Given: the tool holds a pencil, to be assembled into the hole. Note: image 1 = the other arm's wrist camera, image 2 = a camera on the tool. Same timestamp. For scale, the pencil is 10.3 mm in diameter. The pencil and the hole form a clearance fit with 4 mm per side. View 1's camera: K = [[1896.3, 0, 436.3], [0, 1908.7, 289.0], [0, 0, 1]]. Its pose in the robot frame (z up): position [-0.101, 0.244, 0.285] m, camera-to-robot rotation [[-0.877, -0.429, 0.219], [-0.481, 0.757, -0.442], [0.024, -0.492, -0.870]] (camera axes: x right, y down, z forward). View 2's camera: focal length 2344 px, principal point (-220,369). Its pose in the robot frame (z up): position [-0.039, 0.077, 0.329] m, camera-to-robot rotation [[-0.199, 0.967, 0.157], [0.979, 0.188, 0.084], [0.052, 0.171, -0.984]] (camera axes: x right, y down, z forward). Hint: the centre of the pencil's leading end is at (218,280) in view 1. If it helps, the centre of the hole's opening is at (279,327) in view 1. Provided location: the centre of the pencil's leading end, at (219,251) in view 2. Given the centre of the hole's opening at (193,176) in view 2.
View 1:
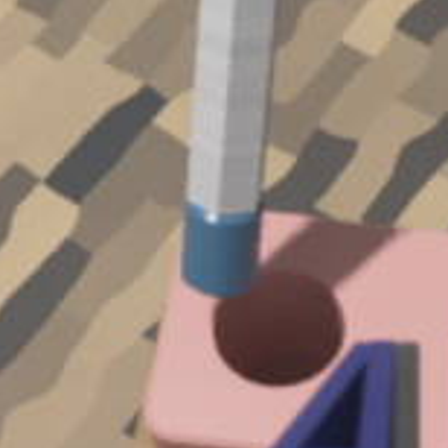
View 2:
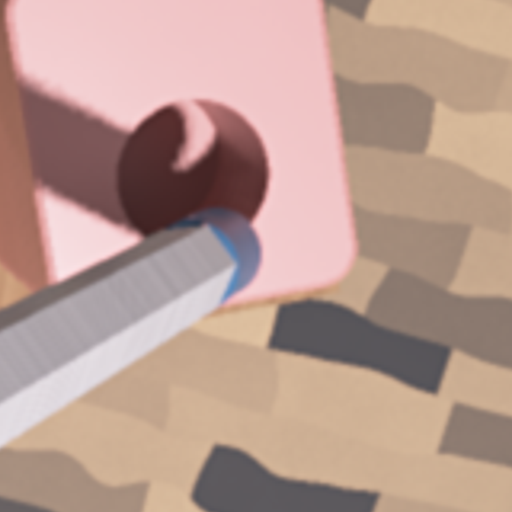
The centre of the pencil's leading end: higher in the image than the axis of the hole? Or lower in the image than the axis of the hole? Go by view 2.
Lower
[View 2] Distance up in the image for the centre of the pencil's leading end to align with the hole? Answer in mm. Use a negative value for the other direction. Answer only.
7.7
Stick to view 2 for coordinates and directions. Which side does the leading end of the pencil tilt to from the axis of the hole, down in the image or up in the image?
Up
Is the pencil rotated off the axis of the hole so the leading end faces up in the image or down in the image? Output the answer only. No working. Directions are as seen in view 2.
Up
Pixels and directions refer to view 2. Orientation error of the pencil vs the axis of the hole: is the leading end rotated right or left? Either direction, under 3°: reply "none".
Right
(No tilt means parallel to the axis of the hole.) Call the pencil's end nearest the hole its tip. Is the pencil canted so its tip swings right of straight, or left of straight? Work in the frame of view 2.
Right
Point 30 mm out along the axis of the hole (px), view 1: (267,211)
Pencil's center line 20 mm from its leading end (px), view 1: (229,149)
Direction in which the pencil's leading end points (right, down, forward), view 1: [-0.13, 0.83, 0.55]
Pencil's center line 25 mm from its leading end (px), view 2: (160,285)
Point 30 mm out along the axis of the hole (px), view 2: (257,201)
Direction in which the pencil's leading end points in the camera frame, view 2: [0.42, -0.18, 0.89]
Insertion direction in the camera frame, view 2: [-0.05, -0.17, 0.98]
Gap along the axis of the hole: 10.4 mm
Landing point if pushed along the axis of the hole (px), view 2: (199,241)
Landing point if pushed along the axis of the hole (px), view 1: (224,318)
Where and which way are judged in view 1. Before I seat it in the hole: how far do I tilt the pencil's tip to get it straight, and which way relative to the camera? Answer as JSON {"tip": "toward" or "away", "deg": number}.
{"tip": "away", "deg": 26}
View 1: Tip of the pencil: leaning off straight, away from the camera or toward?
Toward
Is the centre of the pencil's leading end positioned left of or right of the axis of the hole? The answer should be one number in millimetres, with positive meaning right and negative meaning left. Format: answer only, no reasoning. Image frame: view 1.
-7.3
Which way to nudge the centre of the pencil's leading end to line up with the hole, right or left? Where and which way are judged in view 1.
Right
